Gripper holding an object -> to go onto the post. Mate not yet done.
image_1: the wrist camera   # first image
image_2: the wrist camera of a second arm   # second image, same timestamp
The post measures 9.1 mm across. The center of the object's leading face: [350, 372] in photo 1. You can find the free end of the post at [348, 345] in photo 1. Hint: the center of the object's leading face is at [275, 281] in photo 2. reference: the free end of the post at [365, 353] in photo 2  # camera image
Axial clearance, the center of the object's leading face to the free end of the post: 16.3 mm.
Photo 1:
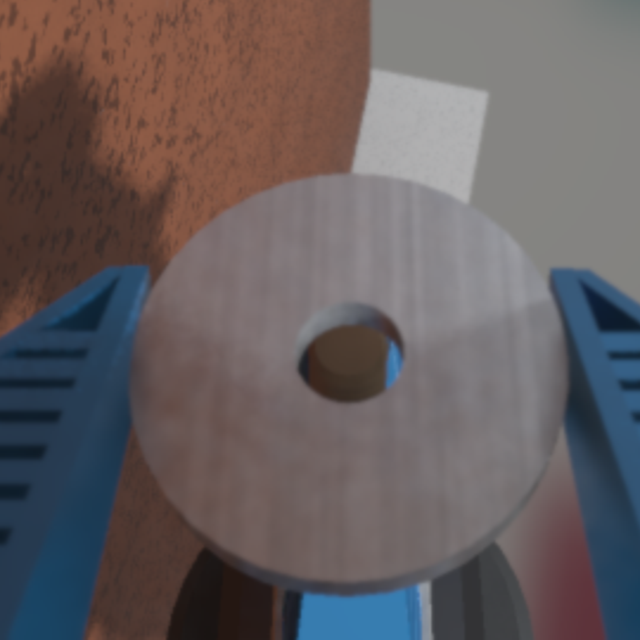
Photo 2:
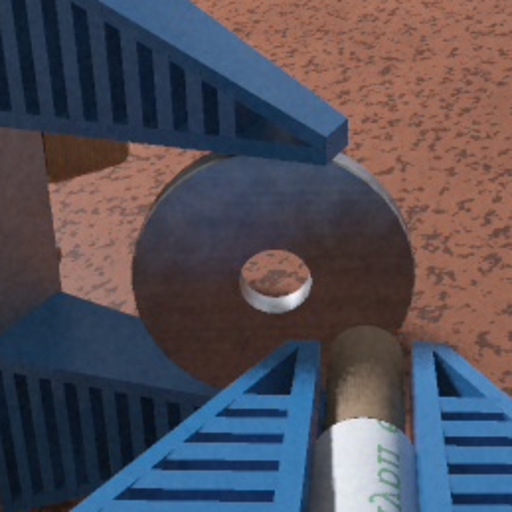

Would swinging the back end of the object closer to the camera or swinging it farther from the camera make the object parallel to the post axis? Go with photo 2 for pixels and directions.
Closer
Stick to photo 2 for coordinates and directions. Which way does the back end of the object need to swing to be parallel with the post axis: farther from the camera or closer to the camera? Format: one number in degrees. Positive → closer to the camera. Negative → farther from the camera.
+2
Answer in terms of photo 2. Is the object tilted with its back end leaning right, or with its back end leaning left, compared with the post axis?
Left
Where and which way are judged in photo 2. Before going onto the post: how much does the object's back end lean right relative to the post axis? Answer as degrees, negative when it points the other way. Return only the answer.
-4
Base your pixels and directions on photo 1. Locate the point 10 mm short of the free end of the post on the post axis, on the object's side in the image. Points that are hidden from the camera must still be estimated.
[349, 294]
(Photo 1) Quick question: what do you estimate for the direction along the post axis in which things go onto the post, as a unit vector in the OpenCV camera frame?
[-0.03, 0.71, 0.70]
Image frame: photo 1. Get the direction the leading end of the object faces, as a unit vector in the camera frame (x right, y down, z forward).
[-0.01, 0.66, 0.75]
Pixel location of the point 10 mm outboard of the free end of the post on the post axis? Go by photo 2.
[366, 309]
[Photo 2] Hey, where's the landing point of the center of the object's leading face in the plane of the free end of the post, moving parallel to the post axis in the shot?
[262, 349]
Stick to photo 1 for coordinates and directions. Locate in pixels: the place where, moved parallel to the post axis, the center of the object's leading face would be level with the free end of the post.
[349, 453]
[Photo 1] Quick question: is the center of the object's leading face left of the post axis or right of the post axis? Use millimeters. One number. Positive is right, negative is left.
0
